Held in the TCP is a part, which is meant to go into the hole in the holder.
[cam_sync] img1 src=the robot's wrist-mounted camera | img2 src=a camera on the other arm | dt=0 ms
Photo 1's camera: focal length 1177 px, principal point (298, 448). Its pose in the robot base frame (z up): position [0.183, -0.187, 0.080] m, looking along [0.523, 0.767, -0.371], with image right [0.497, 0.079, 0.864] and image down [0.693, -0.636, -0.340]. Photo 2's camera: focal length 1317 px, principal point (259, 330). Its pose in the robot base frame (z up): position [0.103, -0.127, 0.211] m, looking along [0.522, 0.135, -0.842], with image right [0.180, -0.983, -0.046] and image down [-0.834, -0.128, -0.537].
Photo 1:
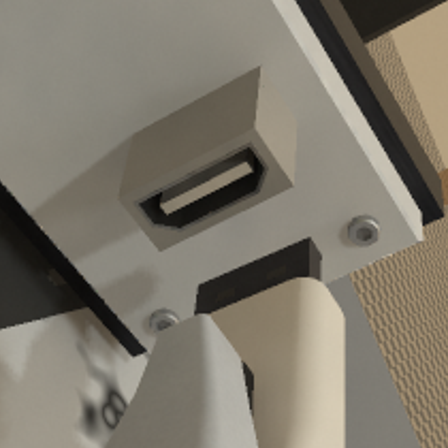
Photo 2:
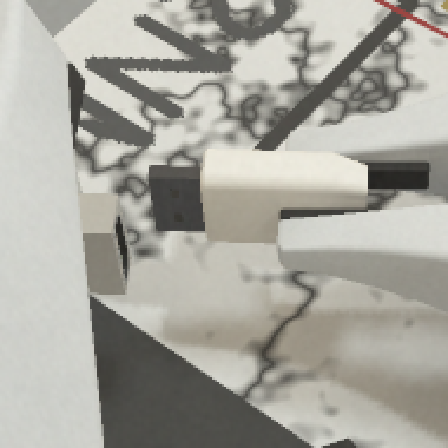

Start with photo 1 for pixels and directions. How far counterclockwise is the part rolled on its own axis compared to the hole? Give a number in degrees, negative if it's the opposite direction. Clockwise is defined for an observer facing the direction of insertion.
-2
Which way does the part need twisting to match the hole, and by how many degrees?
Counterclockwise, 2°
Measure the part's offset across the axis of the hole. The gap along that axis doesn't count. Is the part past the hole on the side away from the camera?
Yes
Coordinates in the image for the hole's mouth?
(205, 192)
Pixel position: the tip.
(263, 274)
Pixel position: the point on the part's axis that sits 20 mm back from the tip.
(253, 397)
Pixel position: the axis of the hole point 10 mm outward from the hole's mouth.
(197, 246)
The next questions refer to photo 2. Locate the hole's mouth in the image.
(122, 245)
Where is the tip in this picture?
(153, 194)
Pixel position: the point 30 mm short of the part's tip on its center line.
(329, 199)
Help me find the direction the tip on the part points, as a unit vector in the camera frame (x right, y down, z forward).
[-1.00, -0.04, 0.08]
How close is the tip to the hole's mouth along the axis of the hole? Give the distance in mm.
4.3 mm
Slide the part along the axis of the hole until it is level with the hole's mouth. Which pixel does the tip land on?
(128, 193)
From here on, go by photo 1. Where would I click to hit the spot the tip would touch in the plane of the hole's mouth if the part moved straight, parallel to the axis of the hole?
(265, 251)
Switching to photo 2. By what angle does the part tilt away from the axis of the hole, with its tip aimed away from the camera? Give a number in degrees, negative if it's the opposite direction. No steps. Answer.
0
